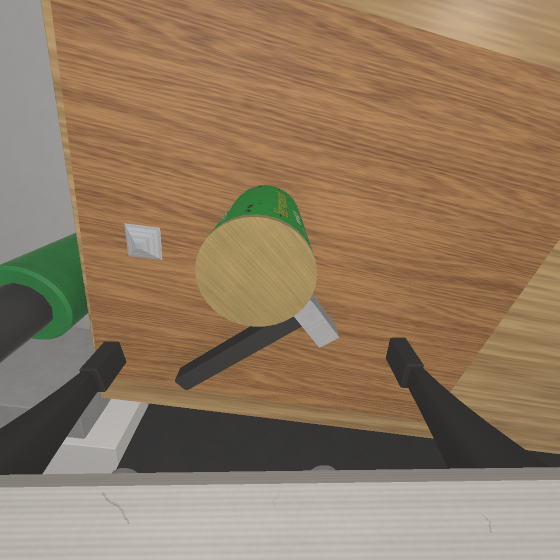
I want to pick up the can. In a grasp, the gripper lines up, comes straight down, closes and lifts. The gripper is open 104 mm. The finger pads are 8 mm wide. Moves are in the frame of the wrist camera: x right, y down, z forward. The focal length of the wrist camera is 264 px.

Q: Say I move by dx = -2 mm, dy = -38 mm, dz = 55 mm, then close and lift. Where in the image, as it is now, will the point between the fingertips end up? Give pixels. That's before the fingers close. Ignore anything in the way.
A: (260, 262)

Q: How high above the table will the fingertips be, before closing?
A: 104 mm

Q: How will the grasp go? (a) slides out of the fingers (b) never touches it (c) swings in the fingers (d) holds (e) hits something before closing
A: d
